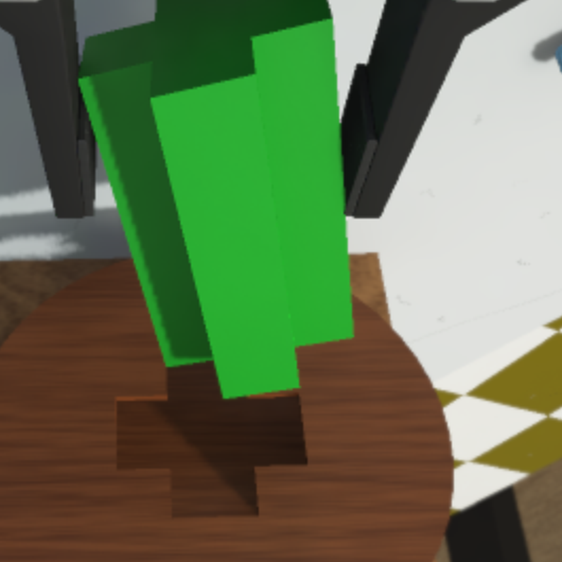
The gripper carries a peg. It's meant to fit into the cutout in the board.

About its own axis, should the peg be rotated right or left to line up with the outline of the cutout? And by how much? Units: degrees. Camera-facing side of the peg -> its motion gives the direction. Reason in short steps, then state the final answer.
Across its tip, its midline runs from (166, 343) to (348, 313)
Matched to the cutout, that would run from (166, 345) to (348, 311)
So it's rolled about 1° left
Final answer: right, 1°
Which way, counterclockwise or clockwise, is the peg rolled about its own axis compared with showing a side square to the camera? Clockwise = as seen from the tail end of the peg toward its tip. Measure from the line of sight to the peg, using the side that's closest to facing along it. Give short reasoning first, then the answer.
Across its tip, its midline runs from (166, 343) to (348, 313)
Square to the camera, that would run from (167, 347) to (348, 309)
So it's rolled about 4° clockwise
Final answer: clockwise
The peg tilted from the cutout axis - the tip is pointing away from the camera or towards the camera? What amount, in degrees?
towards, 12°
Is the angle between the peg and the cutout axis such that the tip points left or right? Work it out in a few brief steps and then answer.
Tip at (255, 328)
50 mm back along its center line: (217, 121)
If it were straight, that would be at (289, 156)
The difference has a component of 77.9 px left
At about 5.64 px/mm, that's 77.9 / 5.64 = 13.8 mm
Its tail end leans asin(13.8 / 50) = 16° that way, so its tip points right
Final answer: right
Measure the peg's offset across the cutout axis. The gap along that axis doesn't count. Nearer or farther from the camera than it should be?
farther
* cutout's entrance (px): (209, 430)
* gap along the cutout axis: 20.4 mm
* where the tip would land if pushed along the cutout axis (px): (246, 377)
